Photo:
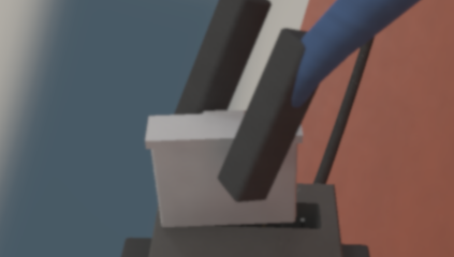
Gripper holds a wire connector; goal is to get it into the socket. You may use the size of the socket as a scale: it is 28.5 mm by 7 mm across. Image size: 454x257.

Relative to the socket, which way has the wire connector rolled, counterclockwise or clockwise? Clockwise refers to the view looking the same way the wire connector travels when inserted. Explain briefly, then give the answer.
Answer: Across its leading end, its midline runs from (162, 215) to (294, 210)
Matched to the socket, that would run from (163, 212) to (294, 213)
So it's rolled about 3° counterclockwise
Answer: Counterclockwise
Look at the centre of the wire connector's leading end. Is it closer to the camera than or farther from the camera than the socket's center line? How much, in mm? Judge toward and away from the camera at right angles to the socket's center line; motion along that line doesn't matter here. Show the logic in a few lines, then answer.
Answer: Leading end at (228, 213), socket at (254, 213)
Gap along the axis ≈ 0.7 mm
Pushed straight in, it lands at (228, 215)
Its miss has a component of 1.9 px closer to the camera
Scale that way ≈ 3.73 px/mm
Offset = 1.9 / 3.73 = 0.5 mm
Answer: Closer, 0.5 mm
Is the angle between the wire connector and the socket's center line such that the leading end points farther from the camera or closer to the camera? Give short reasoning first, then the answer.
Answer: Leading end at (228, 213)
20 mm back along its center line: (225, 143)
If it were straight, that would be at (228, 146)
The difference has a component of 2.2 px farther from the camera
At about 3.62 px/mm, that's 2.2 / 3.62 = 0.6 mm
Its tail end leans asin(0.6 / 20) = 2° that way, so its leading end points closer to the camera
Answer: Closer
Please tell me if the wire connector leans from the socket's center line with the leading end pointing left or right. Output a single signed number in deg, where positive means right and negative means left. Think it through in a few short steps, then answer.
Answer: Leading end at (228, 213)
20 mm back along its center line: (225, 143)
If it were straight, that would be at (228, 146)
The difference has a component of 3.7 px left
At about 5.08 px/mm, that's 3.7 / 5.08 = 0.7 mm
Its tail end leans asin(0.7 / 20) = 2° that way, so its leading end points right
Answer: 2
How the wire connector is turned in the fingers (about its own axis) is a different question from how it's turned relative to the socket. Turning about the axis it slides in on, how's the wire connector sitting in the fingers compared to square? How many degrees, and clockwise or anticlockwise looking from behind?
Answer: 30 degrees clockwise
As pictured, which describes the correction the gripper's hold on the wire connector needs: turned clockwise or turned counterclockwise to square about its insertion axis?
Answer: It needs to be turned counterclockwise.
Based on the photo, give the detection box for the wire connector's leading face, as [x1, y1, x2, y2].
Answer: [161, 198, 295, 228]
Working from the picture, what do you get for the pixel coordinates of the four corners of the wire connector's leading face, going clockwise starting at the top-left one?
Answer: (164, 203), (292, 198), (295, 222), (161, 228)
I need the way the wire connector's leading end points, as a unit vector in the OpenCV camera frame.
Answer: [0.01, 0.84, 0.54]
